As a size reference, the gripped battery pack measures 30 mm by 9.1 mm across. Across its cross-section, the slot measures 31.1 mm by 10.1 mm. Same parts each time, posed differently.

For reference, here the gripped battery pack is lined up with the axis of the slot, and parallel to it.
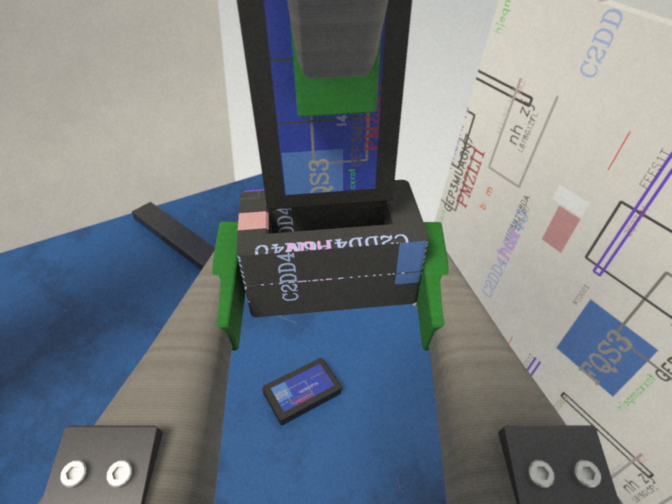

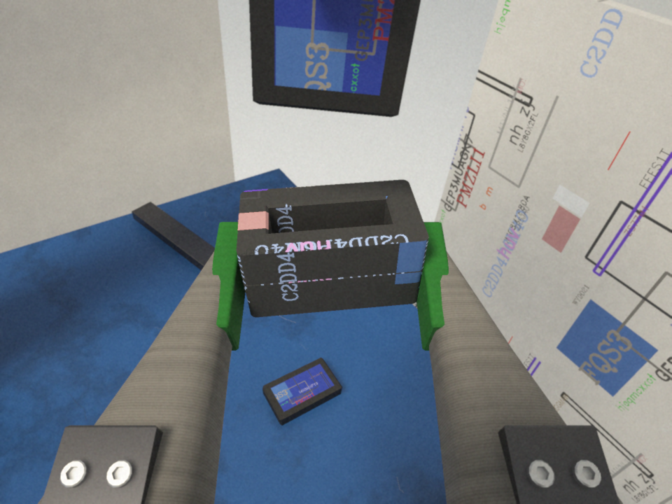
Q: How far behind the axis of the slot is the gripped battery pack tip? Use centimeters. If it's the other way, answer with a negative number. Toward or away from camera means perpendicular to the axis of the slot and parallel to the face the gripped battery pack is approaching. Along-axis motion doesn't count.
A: 0.21
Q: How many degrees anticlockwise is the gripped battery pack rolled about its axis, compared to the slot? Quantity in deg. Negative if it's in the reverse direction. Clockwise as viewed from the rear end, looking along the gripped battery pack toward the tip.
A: -8
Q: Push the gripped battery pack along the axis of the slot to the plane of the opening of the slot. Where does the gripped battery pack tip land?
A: (329, 208)
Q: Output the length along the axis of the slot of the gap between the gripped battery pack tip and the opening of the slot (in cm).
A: 2.90 cm

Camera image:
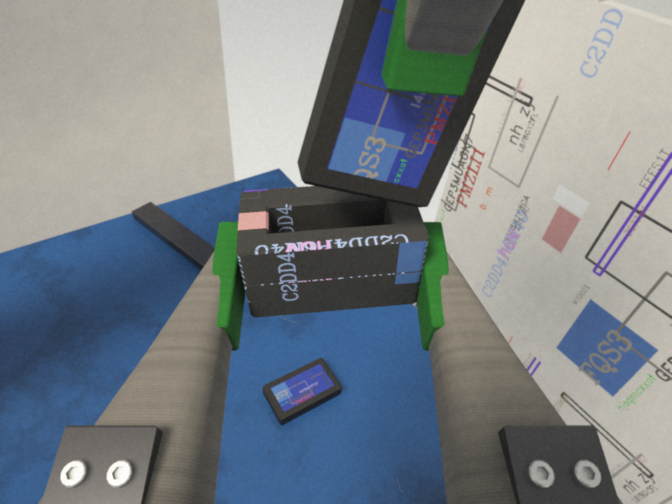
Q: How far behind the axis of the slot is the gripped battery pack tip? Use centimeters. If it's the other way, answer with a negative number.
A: -0.53
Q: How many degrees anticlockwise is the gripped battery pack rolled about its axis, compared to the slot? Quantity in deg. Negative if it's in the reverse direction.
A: 2
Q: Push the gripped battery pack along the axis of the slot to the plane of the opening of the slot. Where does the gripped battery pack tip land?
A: (359, 228)
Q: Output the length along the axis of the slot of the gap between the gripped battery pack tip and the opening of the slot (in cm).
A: 1.18 cm

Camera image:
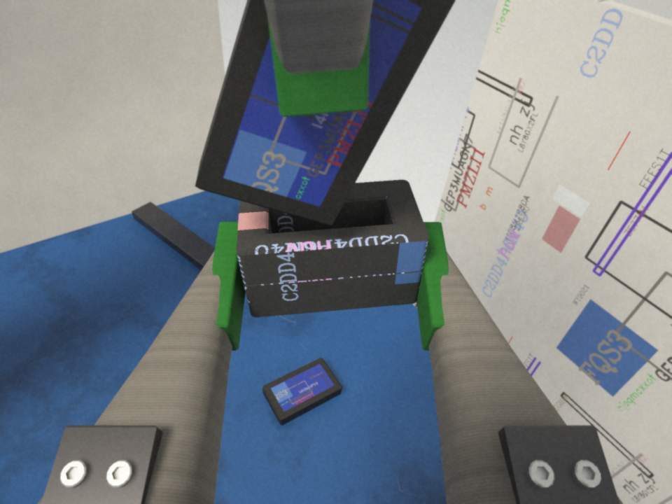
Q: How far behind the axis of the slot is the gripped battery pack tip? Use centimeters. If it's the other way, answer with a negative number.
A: -0.90
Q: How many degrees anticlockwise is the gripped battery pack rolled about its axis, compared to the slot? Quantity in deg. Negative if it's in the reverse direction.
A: 0
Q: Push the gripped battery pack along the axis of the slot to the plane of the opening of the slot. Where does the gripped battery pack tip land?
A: (271, 242)
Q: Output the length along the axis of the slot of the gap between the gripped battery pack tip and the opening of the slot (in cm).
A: 1.33 cm

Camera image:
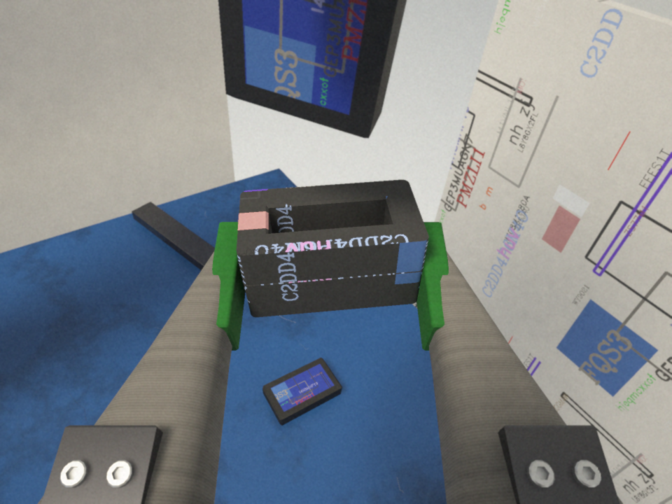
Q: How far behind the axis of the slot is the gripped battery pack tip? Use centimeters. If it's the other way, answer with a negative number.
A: -0.32
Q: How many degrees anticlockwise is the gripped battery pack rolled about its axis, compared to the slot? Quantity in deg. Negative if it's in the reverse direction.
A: -25
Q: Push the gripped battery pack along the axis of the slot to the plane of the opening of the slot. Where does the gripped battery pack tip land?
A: (311, 223)
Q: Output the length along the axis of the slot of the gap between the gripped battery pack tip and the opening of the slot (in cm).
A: 3.08 cm

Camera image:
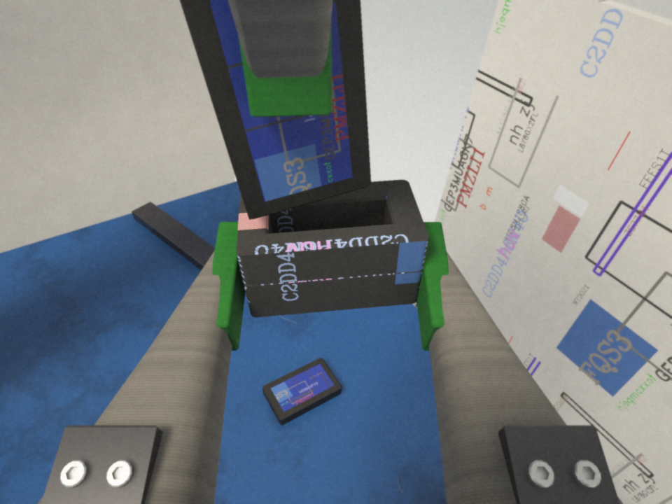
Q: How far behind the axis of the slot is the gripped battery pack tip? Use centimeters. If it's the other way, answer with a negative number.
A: -0.07
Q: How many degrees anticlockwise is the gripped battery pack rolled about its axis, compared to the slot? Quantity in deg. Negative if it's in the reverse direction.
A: 12
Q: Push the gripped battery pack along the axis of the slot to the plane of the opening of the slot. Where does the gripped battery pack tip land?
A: (308, 216)
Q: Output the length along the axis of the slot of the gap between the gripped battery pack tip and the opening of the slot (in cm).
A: 0.69 cm

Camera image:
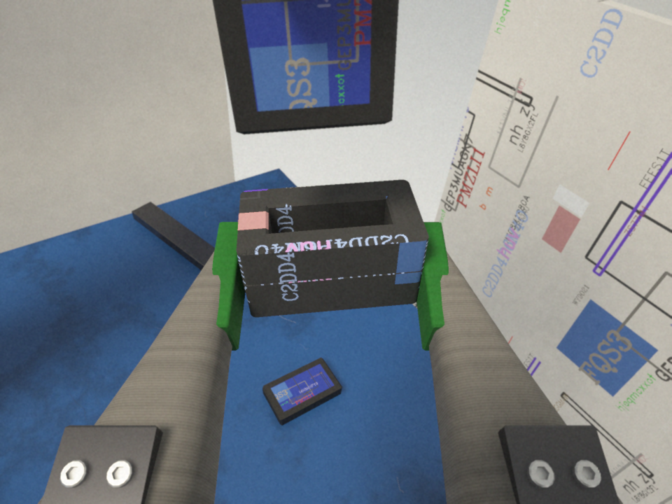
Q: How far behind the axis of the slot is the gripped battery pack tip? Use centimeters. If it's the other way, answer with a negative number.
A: -0.61
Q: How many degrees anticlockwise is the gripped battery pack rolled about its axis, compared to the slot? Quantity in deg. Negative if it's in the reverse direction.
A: 0
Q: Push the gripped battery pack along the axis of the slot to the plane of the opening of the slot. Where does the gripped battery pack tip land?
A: (318, 230)
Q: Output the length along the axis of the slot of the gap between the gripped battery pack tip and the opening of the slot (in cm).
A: 2.93 cm

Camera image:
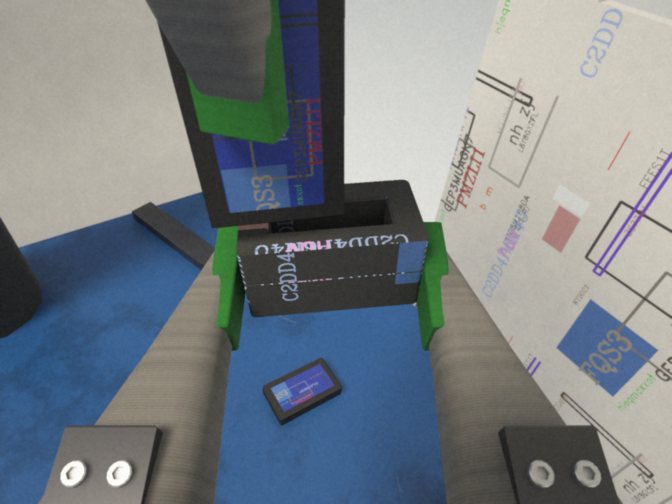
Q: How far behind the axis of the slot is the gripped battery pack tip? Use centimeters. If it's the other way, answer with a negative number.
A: -0.55
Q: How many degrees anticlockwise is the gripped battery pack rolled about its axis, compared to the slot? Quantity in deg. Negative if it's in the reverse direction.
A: 2
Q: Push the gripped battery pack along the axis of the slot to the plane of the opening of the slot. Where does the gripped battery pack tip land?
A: (280, 232)
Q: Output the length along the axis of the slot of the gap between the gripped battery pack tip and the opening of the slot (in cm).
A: 0.62 cm
